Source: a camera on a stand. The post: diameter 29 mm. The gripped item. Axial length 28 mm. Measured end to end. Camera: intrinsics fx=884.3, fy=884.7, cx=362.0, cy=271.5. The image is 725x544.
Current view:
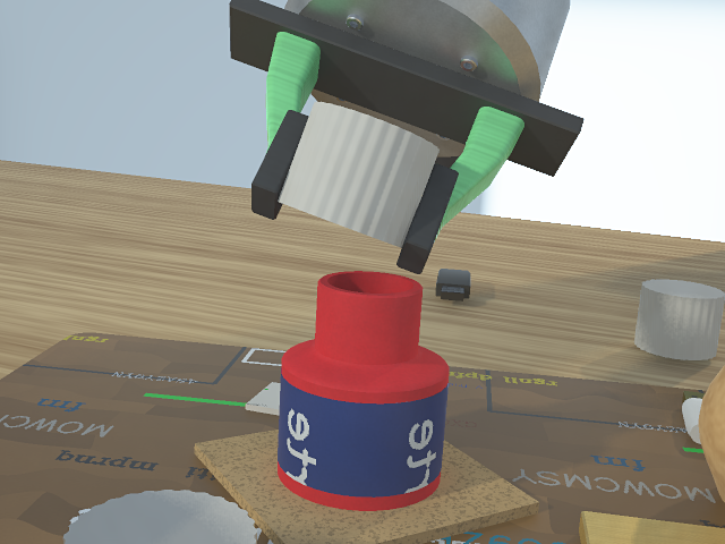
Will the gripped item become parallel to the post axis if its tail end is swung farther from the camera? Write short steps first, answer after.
If it were straight, the gripped item would be seen about 80° from end-on
It's seen about 90° from end-on
Its tail end leans 90 - 80 = 10° farther from the camera, so its leading end points closer to the camera
Answer: No
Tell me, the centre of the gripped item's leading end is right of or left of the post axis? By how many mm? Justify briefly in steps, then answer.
Leading end at (340, 225), post at (370, 282)
Gap along the axis ≈ 15.5 mm
Pushed straight on, it lands at (337, 280)
Its miss has a component of 33.2 px left
Scale that way ≈ 3.64 px/mm
Offset = 33.2 / 3.64 = 9.1 mm
Answer: 9.1 mm left
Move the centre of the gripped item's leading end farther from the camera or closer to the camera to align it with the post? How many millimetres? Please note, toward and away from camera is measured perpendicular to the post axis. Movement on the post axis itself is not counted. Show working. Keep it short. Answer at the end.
Leading end at (340, 225), post at (370, 282)
Gap along the axis ≈ 15.5 mm
Pushed straight on, it lands at (337, 280)
Its miss has a component of 0.1 px farther from the camera
Scale that way ≈ 0.85 px/mm
Offset = 0.1 / 0.85 = 0.1 mm
Answer: 0.1 mm closer
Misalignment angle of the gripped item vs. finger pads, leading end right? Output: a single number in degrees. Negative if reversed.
0
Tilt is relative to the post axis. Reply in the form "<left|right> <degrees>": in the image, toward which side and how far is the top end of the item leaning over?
right 17
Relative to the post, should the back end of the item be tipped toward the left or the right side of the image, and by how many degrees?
Toward the left side, 17 degrees
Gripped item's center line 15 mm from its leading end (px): (359, 172)
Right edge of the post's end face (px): (420, 285)
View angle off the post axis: 76°
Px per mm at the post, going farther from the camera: 0.9
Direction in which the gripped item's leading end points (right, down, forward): [-0.35, 0.94, 0.05]
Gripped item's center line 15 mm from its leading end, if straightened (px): (343, 169)
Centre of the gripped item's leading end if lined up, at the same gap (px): (373, 227)
